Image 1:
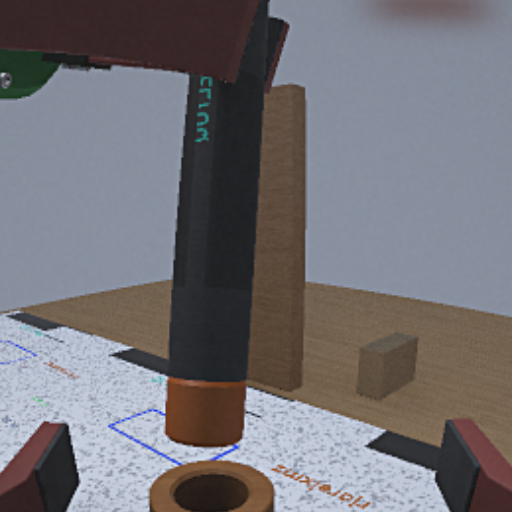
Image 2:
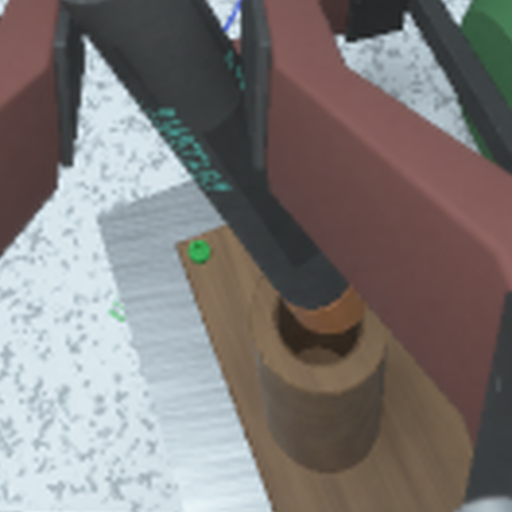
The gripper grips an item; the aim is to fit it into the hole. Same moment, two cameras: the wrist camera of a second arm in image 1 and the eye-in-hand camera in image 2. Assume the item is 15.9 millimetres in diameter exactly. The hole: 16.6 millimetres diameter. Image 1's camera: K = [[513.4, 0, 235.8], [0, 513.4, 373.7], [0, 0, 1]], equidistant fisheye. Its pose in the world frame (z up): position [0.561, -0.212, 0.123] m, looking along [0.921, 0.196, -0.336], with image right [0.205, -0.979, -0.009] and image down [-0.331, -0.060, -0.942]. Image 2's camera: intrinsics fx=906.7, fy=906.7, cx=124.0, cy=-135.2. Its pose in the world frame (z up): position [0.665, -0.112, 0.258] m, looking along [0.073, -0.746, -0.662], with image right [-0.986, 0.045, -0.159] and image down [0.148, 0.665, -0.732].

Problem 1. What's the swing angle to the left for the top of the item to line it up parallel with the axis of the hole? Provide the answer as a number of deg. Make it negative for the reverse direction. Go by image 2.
-14

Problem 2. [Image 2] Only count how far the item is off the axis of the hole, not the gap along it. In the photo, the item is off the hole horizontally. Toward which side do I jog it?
The left side

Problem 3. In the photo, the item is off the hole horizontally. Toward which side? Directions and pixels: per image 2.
The right side

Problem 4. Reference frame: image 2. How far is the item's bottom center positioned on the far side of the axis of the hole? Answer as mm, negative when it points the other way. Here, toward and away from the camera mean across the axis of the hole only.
-0.2

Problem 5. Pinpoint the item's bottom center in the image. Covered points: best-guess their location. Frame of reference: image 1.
(203, 439)

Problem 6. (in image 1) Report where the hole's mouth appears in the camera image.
(211, 489)

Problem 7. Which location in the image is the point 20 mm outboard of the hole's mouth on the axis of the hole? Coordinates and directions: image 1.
(208, 405)

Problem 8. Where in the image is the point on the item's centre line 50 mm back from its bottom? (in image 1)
(218, 191)

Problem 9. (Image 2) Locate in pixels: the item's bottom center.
(329, 292)

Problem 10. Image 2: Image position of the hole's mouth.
(317, 318)

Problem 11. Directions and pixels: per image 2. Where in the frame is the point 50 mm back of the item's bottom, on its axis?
(246, 166)

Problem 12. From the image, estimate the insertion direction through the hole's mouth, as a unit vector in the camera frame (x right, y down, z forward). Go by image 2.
[0.16, 0.73, 0.66]

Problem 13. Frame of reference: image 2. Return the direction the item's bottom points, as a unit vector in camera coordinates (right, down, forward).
[0.40, 0.69, 0.61]

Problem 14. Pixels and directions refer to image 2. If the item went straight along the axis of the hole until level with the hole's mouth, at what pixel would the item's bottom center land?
(329, 320)

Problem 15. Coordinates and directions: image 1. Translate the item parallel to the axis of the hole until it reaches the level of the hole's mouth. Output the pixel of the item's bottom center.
(206, 495)

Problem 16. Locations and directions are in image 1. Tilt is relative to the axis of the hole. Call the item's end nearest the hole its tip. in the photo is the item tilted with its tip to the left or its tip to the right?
left

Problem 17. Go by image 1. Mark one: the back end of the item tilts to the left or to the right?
right

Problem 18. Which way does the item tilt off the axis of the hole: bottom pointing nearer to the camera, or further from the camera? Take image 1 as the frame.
nearer

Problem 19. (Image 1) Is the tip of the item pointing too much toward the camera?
Yes

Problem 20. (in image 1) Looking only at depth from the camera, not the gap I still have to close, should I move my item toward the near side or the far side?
Toward the far side.
